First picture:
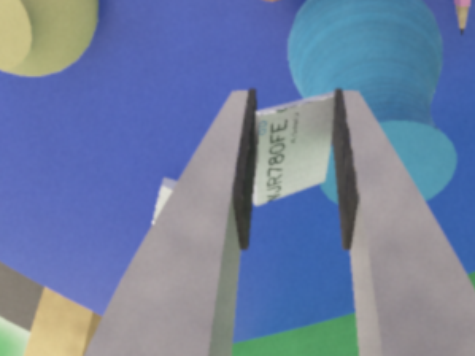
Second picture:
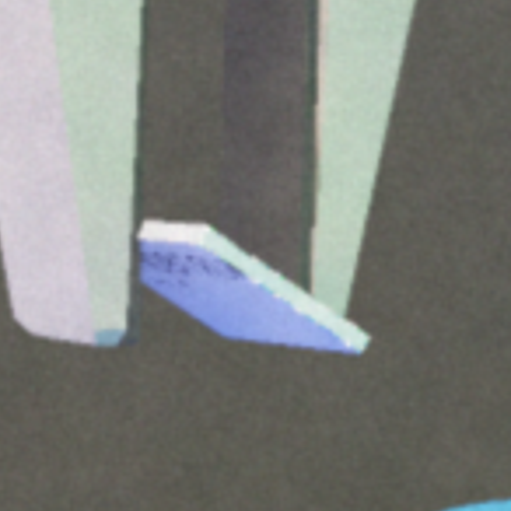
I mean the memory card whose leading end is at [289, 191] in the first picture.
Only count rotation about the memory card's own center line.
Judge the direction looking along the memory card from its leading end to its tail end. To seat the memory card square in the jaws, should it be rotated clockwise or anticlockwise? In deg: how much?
Anticlockwise, 31 deg
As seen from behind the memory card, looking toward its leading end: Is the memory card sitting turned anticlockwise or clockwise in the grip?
Anticlockwise
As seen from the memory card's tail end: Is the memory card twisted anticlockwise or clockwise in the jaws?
Anticlockwise
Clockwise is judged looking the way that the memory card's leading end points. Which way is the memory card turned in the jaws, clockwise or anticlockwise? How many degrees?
Anticlockwise, 31 deg
